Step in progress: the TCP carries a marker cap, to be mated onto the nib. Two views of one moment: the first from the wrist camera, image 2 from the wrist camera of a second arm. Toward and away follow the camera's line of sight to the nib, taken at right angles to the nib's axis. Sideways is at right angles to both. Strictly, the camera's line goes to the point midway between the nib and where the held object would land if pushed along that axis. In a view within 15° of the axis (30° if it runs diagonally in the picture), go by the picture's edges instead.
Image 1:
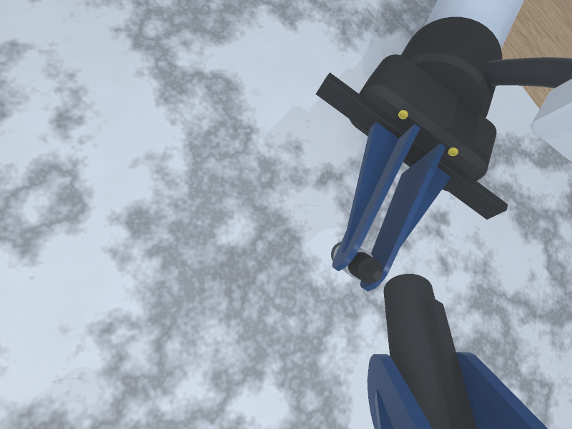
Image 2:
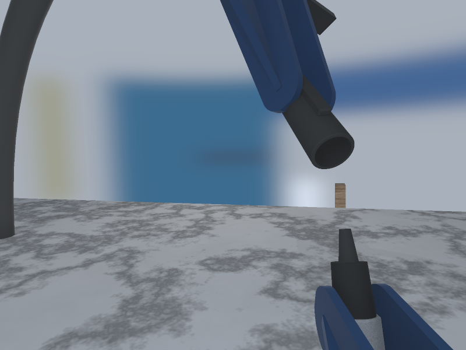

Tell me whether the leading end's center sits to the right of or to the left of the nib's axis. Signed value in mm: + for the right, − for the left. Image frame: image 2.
-0.9

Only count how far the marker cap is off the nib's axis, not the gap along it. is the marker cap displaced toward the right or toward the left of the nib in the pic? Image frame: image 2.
toward the left

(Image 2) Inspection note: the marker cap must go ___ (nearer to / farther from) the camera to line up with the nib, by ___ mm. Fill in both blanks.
Farther from, 1.6 mm

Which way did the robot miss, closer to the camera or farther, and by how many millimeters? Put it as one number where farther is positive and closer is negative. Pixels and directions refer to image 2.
-1.6 mm

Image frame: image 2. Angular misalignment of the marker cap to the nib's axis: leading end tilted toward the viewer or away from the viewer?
Toward

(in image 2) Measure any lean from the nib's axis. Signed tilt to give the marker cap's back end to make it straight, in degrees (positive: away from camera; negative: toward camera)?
-29.2°

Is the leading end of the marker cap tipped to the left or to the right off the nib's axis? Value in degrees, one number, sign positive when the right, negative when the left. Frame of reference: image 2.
20.2

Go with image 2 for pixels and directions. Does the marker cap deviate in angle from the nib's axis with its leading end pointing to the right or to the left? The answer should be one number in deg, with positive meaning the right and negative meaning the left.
20.2

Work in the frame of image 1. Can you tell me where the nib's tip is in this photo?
(377, 275)

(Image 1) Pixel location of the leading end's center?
(407, 290)

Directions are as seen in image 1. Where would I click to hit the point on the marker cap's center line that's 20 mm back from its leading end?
(416, 344)

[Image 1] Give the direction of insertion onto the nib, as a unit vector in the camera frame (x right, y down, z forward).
[-0.07, -0.03, 1.00]

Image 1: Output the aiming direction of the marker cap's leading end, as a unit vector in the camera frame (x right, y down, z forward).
[0.14, -0.56, 0.82]

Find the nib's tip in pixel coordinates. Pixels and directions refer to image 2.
(344, 229)

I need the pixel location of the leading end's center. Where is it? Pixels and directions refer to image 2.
(333, 152)

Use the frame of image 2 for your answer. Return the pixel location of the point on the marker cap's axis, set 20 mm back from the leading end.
(309, 119)

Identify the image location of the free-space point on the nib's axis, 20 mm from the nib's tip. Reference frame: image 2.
(337, 166)

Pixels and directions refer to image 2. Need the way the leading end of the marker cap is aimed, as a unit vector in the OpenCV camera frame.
[0.20, 0.67, -0.72]

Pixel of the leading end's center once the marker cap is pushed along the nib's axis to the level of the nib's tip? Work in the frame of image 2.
(341, 228)

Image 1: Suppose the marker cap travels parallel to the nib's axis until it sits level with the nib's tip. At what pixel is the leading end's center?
(382, 275)

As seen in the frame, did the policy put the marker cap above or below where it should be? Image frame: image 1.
Above

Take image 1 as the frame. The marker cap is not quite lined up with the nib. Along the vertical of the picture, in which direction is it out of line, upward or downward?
Upward
